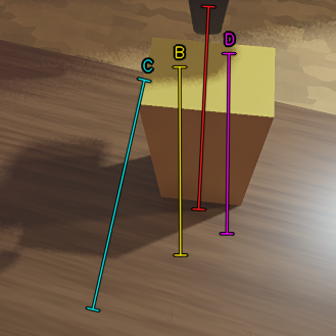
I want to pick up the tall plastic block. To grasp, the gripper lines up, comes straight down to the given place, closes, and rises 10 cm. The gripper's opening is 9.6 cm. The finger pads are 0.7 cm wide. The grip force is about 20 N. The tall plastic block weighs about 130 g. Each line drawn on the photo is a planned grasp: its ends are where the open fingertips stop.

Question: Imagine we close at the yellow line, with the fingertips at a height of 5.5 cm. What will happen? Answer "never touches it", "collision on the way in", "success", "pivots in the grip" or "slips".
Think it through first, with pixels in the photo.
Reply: Open fingertips: (179, 67) and (180, 255)
Way in: clear.
The fingers overlap it by 4.2 cm from their tips.
Width at the pads: 3.2 cm
Once gripped, the pads press on it head-on.
Weight: about 130 g
Center of mass: (205, 138), 1.3 cm horizontally from the middle of where it's gripped
The pads can hold that.
Answer: success
